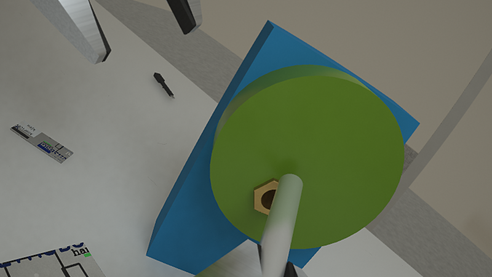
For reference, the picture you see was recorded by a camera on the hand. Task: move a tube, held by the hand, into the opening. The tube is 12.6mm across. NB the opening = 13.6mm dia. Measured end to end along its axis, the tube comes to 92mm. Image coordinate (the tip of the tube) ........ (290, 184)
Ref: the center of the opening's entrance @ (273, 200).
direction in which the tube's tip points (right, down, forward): [0.20, -0.49, 0.85]
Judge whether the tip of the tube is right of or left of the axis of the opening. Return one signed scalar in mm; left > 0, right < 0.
-10.6
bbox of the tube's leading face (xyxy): [278, 173, 302, 194]
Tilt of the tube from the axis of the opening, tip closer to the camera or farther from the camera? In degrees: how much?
0 deg
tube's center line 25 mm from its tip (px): (282, 215)
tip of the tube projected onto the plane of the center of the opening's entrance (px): (289, 179)
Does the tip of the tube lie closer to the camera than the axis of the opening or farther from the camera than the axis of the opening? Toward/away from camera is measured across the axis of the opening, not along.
closer
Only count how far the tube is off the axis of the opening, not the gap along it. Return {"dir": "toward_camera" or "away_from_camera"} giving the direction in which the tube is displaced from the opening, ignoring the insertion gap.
{"dir": "toward_camera"}
